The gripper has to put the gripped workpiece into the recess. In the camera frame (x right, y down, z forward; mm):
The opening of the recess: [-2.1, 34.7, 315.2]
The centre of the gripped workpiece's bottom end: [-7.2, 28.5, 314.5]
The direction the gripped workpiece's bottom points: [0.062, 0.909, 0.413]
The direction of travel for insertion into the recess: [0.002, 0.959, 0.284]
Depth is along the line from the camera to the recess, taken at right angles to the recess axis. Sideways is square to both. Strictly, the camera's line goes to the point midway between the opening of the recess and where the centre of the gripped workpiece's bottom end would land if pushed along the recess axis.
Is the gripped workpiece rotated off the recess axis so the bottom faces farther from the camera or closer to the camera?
Farther

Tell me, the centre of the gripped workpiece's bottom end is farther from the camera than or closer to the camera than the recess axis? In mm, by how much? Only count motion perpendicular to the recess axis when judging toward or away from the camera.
1.1 mm farther

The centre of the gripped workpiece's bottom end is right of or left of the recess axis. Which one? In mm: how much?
5.0 mm left

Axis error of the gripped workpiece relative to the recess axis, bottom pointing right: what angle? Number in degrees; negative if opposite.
3.5
